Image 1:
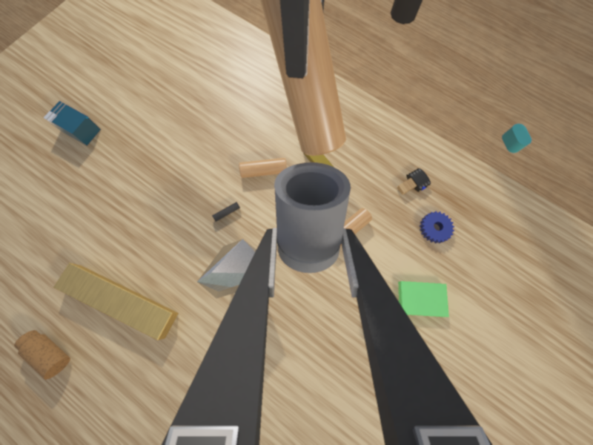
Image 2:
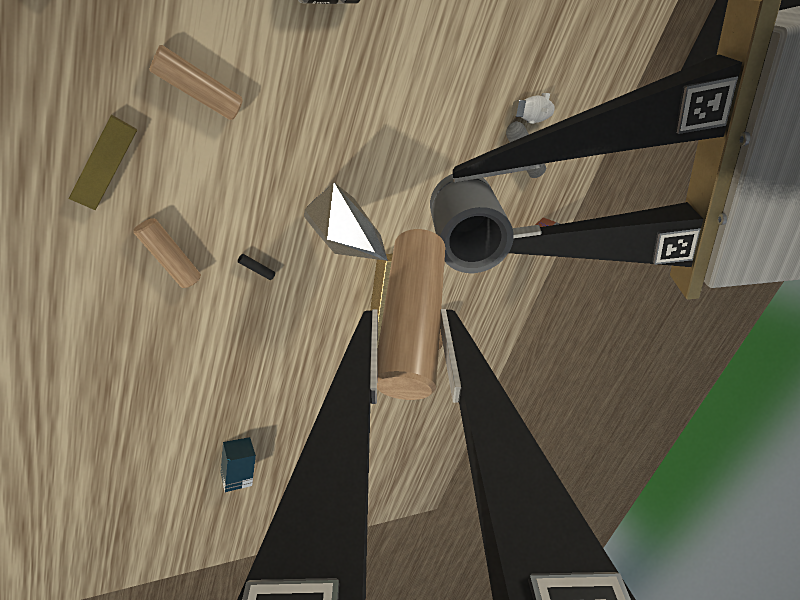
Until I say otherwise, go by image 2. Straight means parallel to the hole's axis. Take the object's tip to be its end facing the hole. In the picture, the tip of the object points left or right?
right
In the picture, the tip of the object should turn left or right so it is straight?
left
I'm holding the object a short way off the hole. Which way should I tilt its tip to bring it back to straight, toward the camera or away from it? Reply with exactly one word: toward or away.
away
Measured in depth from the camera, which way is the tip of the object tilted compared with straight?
Toward the camera
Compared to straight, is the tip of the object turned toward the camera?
Yes
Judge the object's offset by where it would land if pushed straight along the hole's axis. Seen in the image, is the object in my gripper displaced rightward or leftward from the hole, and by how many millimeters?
Leftward, 22.8 mm
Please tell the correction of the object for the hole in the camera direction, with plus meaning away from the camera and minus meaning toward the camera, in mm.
+8.0 mm
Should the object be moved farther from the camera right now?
Yes
